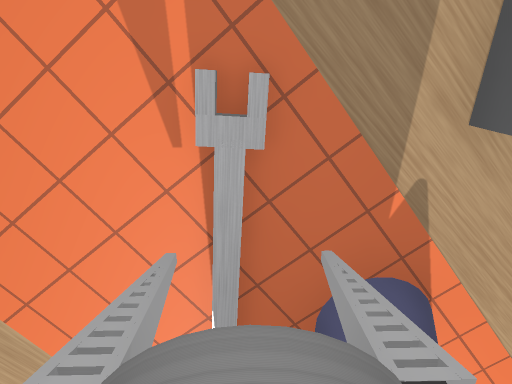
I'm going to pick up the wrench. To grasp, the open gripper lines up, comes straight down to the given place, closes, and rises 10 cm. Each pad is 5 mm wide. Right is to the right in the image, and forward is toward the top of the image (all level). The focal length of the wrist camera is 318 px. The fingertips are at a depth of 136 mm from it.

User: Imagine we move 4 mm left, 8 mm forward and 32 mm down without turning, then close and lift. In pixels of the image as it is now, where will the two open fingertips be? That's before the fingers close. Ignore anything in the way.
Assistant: (180, 210) and (301, 209)

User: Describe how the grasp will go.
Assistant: It's held firmly, and lifts cleanly.
